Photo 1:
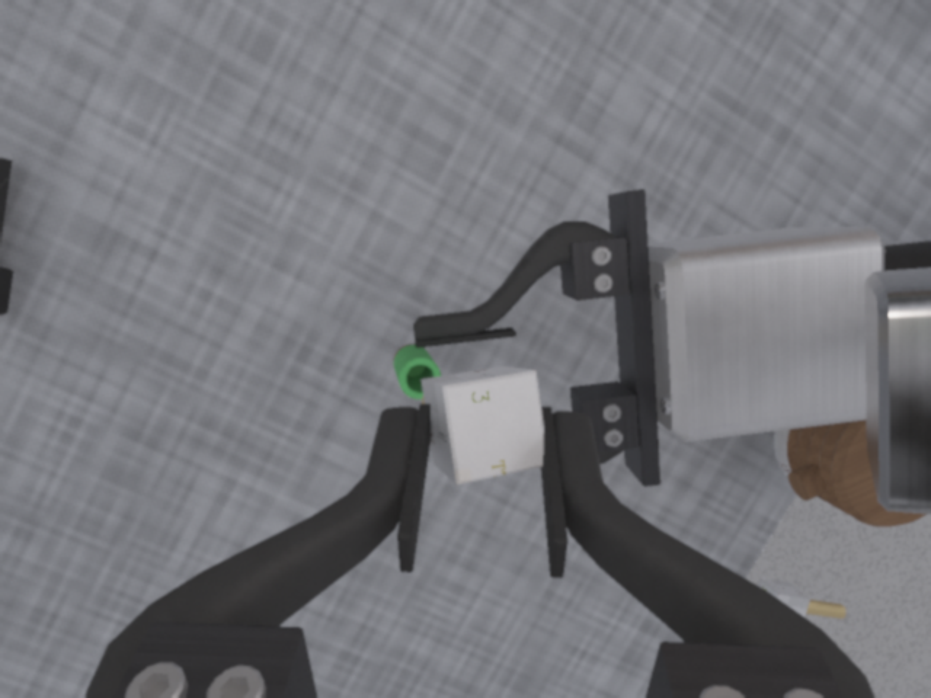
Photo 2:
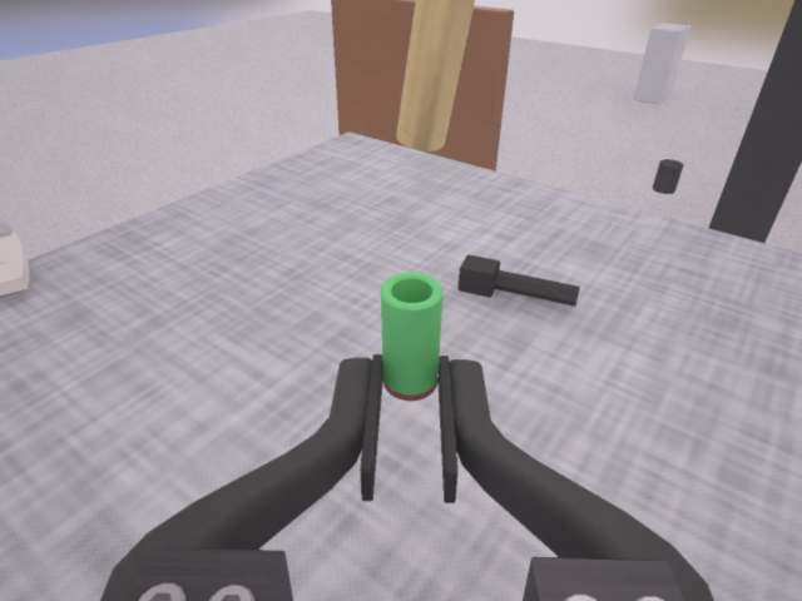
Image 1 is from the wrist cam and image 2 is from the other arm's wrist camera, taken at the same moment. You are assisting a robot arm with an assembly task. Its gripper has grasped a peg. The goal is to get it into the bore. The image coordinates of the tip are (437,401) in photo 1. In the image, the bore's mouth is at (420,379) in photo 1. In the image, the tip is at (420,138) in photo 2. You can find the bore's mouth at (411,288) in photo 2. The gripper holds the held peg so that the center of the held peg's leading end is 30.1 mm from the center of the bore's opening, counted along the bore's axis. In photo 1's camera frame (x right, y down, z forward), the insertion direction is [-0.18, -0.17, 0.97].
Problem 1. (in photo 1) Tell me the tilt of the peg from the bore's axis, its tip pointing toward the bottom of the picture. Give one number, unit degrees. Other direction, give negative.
+9

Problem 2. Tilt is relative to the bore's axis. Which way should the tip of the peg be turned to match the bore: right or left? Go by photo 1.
Right

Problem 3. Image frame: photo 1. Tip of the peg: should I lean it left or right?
Right.

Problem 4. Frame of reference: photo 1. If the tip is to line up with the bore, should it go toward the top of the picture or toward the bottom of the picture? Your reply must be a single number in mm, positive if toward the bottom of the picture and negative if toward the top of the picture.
+1.1

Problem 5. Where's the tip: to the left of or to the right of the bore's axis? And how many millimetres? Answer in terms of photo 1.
0.9 mm right

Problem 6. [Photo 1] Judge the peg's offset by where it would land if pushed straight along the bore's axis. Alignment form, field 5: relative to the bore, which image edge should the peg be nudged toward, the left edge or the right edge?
Left edge

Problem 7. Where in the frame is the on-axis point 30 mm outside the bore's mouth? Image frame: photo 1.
(434,405)

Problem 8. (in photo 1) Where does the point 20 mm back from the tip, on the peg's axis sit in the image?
(459,410)

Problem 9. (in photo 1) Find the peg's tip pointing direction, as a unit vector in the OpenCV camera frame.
[-0.26, -0.01, 0.97]

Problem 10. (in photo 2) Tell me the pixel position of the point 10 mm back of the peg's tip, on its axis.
(431,75)

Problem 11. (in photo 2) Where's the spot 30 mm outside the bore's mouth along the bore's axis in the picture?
(414,137)

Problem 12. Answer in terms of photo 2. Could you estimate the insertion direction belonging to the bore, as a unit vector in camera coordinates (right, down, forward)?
[0.00, 0.79, 0.62]

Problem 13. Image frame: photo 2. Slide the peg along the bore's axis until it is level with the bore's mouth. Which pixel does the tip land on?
(417,292)

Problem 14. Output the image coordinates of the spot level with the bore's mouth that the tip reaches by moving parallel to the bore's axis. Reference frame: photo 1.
(423,375)
